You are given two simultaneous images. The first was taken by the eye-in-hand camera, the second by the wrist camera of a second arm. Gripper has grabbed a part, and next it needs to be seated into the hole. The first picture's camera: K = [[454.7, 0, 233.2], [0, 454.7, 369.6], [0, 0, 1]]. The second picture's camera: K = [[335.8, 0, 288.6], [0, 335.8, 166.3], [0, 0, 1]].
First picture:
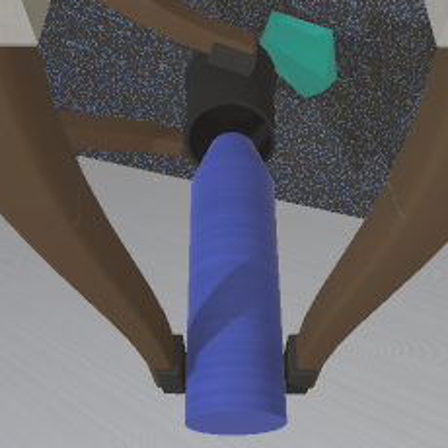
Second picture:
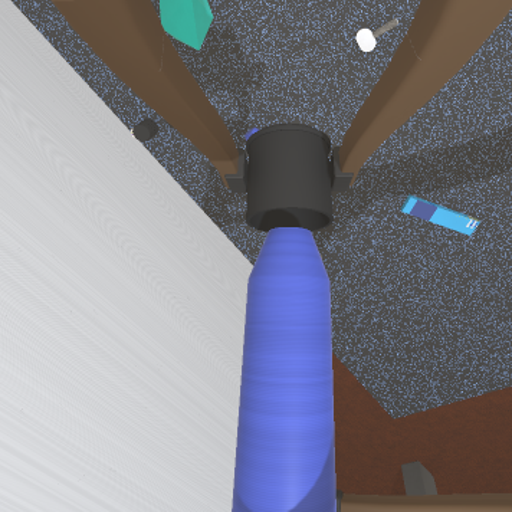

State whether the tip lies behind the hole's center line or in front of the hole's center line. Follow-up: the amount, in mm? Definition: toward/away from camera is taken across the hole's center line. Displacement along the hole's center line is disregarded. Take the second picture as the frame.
Behind, 1 mm
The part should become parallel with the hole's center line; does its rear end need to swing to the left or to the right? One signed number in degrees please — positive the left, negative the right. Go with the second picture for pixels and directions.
-2
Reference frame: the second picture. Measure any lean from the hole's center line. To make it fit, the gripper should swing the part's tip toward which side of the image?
Left
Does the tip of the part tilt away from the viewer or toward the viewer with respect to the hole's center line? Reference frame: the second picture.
Toward
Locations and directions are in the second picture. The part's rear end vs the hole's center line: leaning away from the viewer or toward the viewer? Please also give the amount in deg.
Away, 2 deg
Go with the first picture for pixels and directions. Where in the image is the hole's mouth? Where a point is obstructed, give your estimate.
[230, 142]
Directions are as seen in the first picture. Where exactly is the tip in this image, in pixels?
[232, 151]
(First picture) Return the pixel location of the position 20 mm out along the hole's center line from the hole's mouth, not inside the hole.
[230, 183]
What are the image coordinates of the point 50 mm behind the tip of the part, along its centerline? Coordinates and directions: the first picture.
[233, 266]
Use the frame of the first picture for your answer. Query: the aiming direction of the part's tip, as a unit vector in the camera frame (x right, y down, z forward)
[-0.01, -0.94, 0.35]
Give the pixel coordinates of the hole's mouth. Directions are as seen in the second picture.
[289, 221]
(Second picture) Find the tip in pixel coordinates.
[289, 232]
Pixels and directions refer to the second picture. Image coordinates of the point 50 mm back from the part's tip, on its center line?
[286, 386]
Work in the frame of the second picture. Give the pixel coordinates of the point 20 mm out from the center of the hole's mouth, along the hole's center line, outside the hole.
[290, 275]
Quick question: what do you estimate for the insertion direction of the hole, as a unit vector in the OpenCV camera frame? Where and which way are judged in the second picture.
[-0.01, -0.90, 0.44]
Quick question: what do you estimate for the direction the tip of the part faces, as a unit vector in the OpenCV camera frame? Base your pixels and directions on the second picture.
[0.02, -0.91, 0.42]
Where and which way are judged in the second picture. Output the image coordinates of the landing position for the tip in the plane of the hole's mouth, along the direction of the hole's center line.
[289, 222]
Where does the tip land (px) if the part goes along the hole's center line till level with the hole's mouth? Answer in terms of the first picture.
[232, 143]
